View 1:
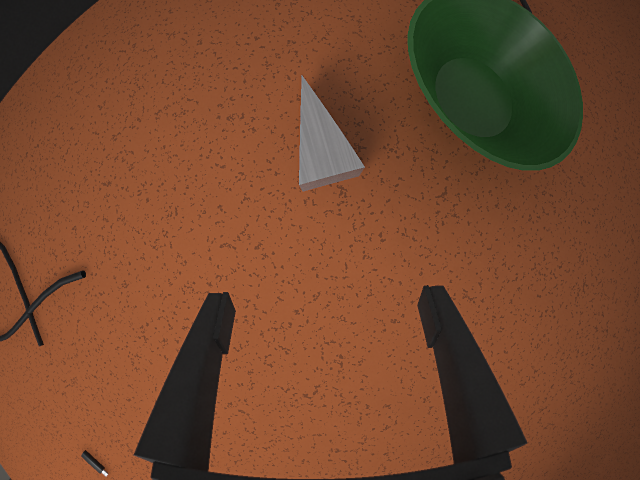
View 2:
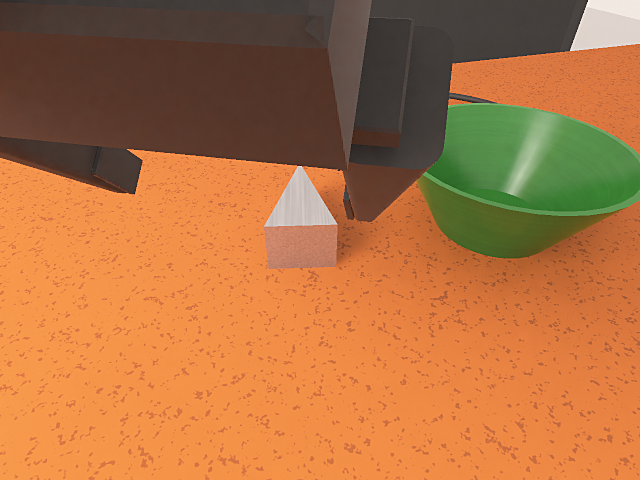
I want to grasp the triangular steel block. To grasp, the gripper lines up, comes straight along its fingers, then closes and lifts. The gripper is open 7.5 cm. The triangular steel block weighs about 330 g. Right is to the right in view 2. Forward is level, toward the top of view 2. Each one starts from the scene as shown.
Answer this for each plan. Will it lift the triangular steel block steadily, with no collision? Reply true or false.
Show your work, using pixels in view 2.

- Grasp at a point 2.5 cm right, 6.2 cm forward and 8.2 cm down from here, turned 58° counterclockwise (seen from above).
Open fingertips: (268, 284) and (357, 222)
Their height above the table: 0.8 cm
Way in: a finger hits the bowl at (439, 184).
Answer: false

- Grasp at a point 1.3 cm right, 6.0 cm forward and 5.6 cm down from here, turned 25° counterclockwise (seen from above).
Open fingertips: (224, 226) and (360, 206)
Their height above the table: 3.4 cm
Way in: clear.
The fingers overlap it by 0.1 cm from their tips.
They meet a corner or a slope.
That's too steep for friction to hold.
Answer: false

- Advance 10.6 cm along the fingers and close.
Open fingertips: (236, 236) and (359, 251)
Their height above the table: 0.9 cm
Way in: clear.
The fingers overlap it by 2.6 cm from their tips.
Width at the pads: 3.8 cm
Once gripped, the pads press on it head-on.
Weight: about 330 g
Center of mass: (301, 223)
The pads can hold that.
Answer: true

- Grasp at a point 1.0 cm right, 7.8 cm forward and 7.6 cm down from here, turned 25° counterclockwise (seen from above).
Open fingertips: (228, 235) and (350, 217)
Their height above the table: 1.4 cm
Way in: clear.
The fingers overlap it by 2.8 cm from their tips.
Width at the pads: 3.7 cm
Once gripped, the pads press on it about 15° from head-on.
Weight: about 330 g
Center of mass: (301, 223)
The pads can hold that.
Answer: true

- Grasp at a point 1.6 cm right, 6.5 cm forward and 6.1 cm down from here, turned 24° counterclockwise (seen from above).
Open fingertips: (232, 228) and (365, 210)
Their height above the table: 2.9 cm
Way in: clear.
The fingers overlap it by 0.8 cm from their tips.
Width at the pads: 3.8 cm
Once gripped, the pads press on it about 5° from head-on.
Weight: about 330 g
Center of mass: (301, 223)
The pads can hold that.
Answer: true
